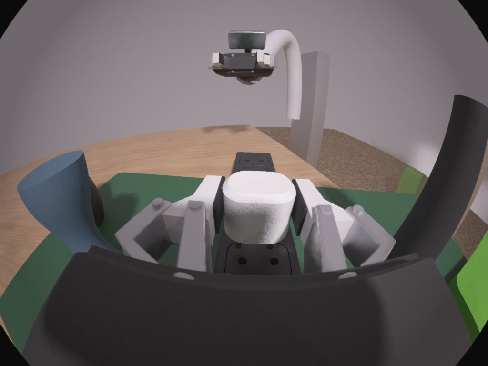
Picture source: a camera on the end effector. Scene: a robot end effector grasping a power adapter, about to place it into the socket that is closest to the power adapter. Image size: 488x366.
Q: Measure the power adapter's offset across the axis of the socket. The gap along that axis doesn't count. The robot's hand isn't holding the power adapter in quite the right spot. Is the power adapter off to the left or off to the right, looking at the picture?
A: It's off to the left.
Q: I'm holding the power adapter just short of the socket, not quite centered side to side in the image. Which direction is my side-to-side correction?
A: Rightward.
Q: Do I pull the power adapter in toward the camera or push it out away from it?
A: Pull it in toward the camera, 6.4 mm.
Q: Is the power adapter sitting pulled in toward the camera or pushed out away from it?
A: Pushed out away from the camera, 6.4 mm.
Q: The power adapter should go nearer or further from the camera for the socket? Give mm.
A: Nearer, 6.4 mm.
